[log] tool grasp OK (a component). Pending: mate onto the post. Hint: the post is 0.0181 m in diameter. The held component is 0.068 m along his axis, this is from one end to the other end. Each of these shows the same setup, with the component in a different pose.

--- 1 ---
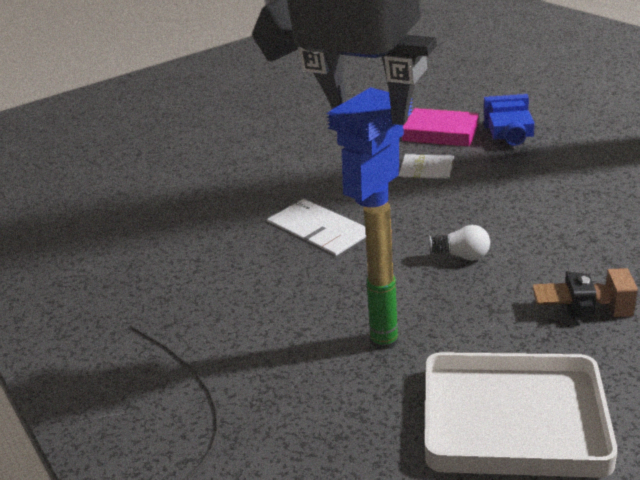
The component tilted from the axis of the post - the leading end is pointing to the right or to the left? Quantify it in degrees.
2° left
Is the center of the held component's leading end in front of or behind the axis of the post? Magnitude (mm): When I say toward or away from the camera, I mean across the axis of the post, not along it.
4.2 mm in front
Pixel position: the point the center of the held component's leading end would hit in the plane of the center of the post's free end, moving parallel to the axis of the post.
(372, 210)

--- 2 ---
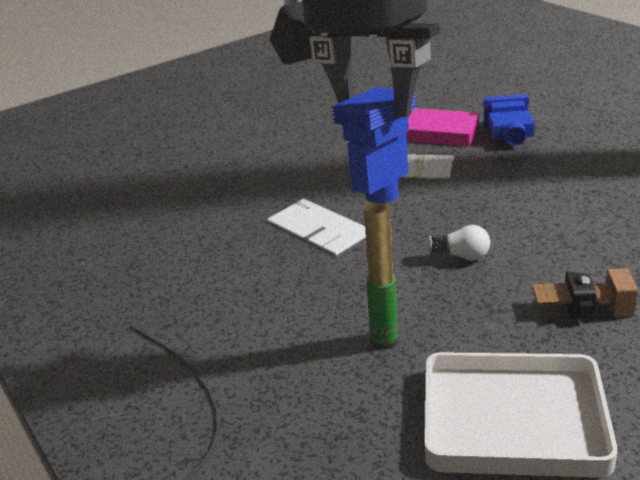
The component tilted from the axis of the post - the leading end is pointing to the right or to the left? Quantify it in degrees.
2° right
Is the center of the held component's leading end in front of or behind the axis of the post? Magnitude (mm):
2.3 mm behind
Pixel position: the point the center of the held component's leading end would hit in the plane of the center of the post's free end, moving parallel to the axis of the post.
(382, 204)

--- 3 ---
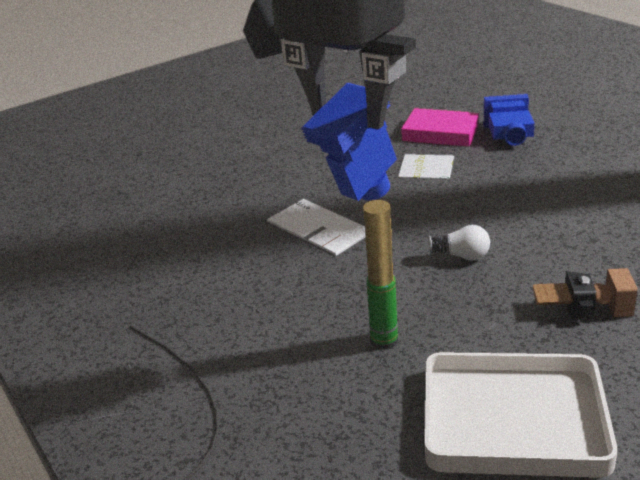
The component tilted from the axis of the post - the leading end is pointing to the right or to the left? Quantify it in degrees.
14° right
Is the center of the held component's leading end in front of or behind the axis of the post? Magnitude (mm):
1.9 mm in front
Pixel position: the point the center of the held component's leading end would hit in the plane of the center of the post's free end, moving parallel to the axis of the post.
(375, 208)
